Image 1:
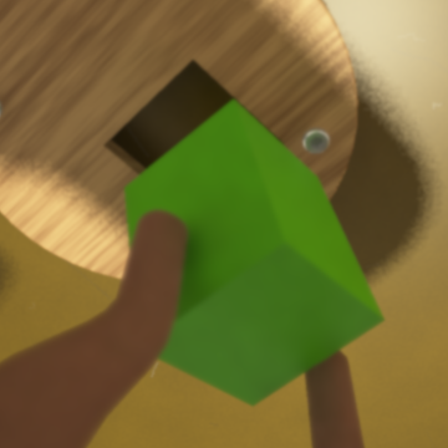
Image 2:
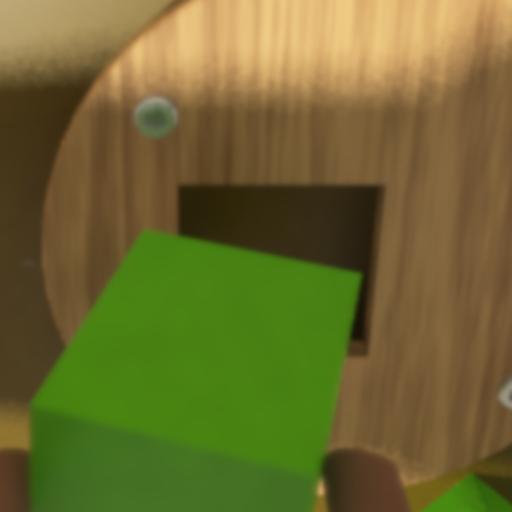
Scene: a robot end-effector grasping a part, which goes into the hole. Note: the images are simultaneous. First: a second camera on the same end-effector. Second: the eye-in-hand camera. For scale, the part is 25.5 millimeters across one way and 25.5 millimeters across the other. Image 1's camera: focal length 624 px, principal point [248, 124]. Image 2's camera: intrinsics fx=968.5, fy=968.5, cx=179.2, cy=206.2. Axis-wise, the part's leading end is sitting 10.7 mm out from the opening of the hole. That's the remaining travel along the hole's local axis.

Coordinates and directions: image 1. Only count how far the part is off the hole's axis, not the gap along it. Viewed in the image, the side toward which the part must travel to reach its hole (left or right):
Left
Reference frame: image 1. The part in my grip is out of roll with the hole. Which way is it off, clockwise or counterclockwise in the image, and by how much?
Clockwise, by 5°.
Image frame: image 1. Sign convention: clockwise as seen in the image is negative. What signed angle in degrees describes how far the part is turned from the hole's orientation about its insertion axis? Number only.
-5
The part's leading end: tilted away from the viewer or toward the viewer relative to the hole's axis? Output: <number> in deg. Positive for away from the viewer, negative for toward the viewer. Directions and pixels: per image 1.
-9
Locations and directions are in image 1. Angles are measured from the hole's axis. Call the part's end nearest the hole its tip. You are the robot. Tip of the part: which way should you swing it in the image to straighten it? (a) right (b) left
a
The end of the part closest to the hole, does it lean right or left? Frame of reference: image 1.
It leans left.
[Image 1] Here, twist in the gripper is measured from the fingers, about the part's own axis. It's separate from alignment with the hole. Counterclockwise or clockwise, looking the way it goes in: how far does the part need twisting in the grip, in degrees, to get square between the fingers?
counterclockwise, 4 degrees
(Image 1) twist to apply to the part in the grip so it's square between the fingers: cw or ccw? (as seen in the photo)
ccw
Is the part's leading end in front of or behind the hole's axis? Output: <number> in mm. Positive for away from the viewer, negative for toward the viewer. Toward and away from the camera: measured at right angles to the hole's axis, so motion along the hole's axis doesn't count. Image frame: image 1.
1.1
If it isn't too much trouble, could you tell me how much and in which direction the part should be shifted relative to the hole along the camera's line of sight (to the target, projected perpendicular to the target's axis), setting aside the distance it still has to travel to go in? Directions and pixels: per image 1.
1.1 mm toward the camera
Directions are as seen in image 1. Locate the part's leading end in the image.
[224, 181]
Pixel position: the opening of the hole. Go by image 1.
[195, 146]
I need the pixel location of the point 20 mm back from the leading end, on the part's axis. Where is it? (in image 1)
[247, 263]
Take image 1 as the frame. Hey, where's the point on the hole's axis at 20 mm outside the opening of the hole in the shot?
[186, 200]
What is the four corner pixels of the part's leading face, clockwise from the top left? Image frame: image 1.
[124, 187], [233, 98], [317, 176], [216, 251]
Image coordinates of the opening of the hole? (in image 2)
[277, 274]
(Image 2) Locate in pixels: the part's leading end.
[238, 341]
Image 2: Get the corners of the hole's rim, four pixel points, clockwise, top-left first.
[178, 184], [386, 184], [368, 357], [178, 357]
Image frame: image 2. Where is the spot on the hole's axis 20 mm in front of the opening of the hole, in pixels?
[293, 365]
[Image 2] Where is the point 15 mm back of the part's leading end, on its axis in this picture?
[208, 419]
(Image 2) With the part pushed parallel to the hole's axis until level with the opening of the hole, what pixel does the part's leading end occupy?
[234, 295]
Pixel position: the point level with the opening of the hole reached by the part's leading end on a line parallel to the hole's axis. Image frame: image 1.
[226, 154]
